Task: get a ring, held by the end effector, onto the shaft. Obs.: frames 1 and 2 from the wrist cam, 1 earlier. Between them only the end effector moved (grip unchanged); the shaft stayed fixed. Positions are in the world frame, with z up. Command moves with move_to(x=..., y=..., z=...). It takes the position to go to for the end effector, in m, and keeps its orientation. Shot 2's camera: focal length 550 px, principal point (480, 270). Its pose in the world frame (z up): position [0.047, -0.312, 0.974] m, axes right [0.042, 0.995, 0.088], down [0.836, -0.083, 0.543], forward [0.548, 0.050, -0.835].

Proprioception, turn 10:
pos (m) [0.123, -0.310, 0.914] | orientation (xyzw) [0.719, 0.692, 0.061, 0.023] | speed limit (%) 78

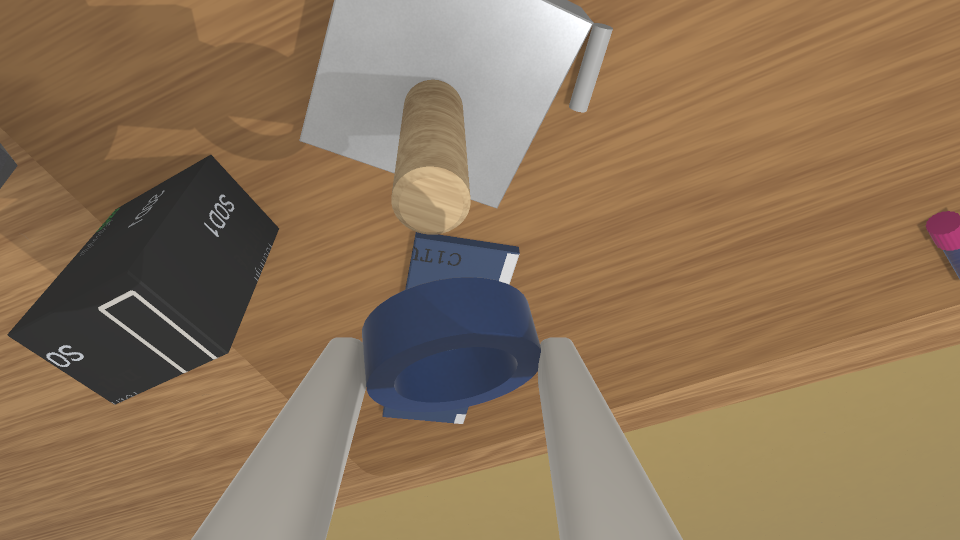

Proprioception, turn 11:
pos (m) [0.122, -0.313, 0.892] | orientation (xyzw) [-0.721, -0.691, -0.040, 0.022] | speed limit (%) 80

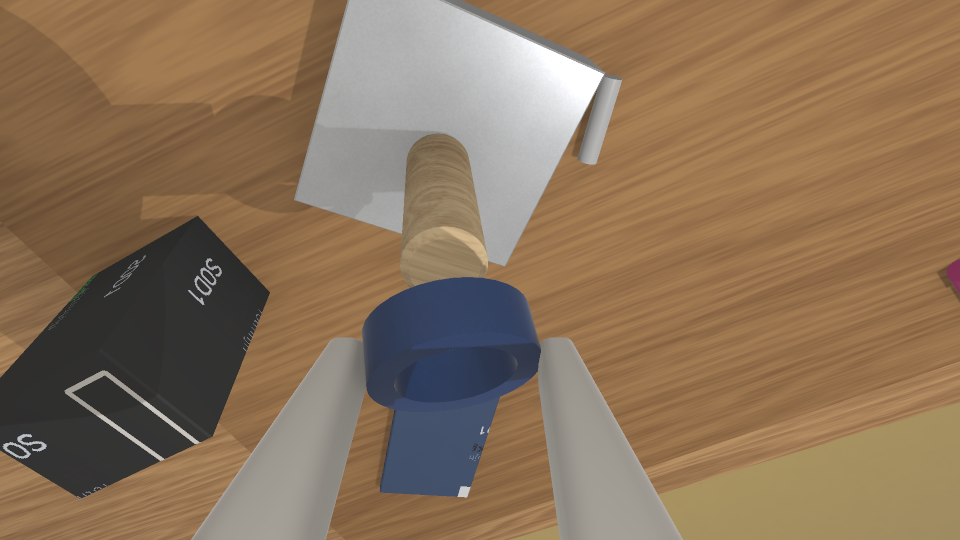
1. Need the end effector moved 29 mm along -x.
move_to(x=0.093, y=-0.313, z=0.892)

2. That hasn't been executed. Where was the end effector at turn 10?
[0.123, -0.310, 0.914]
